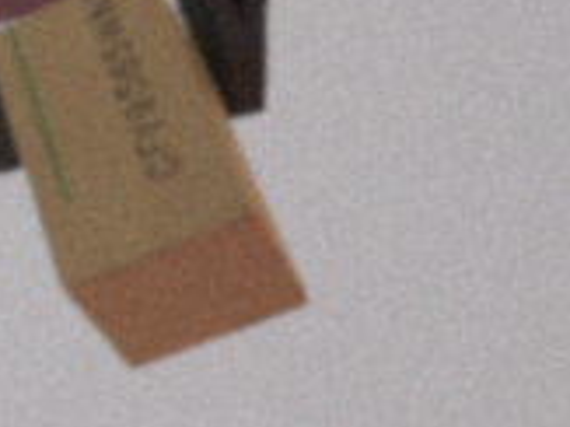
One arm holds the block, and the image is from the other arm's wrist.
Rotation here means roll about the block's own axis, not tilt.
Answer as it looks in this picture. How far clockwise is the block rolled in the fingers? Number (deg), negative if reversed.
-18

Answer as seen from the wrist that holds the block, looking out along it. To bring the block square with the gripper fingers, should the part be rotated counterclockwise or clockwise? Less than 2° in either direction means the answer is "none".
Counterclockwise

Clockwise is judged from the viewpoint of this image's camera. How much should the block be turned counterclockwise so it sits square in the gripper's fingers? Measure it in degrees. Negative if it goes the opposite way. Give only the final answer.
-18

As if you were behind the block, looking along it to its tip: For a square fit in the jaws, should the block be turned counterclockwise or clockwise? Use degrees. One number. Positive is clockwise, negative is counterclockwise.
-18
